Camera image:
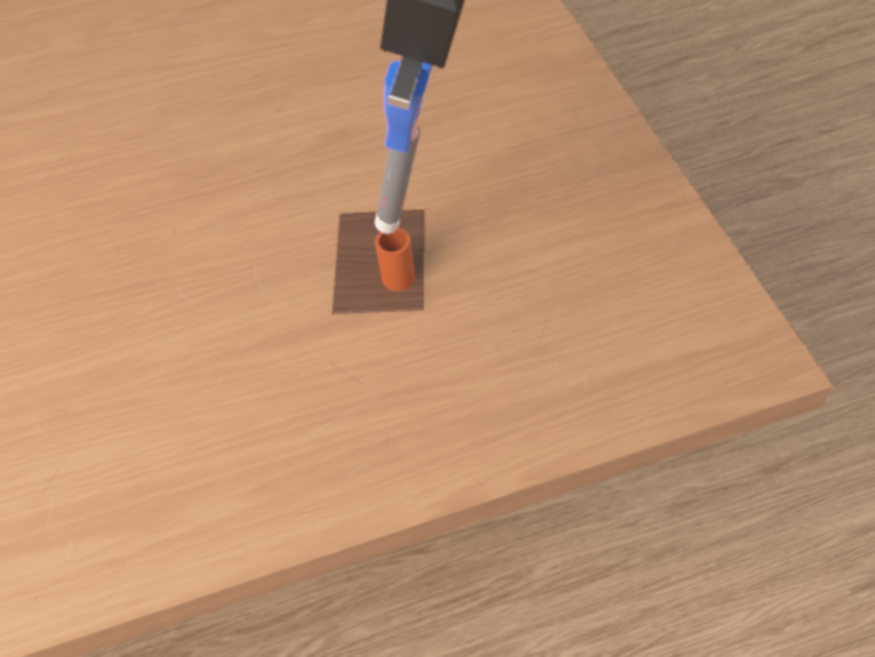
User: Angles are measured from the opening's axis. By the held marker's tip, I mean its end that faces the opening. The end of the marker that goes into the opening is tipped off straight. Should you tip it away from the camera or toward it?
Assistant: toward
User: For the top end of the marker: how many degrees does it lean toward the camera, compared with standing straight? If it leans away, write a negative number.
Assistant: +13°
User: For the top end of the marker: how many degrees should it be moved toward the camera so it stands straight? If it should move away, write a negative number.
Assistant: -13°
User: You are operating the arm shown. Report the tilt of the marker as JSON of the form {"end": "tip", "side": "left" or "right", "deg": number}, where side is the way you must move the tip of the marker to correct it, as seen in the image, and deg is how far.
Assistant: {"end": "tip", "side": "right", "deg": 11}
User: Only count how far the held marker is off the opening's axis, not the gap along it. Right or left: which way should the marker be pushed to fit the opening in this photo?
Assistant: It should be pushed to the right.
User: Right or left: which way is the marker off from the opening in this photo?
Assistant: It's off to the left.
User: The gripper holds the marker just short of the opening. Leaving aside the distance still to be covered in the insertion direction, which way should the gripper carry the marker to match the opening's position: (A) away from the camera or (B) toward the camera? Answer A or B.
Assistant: B
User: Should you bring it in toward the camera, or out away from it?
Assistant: In toward the camera
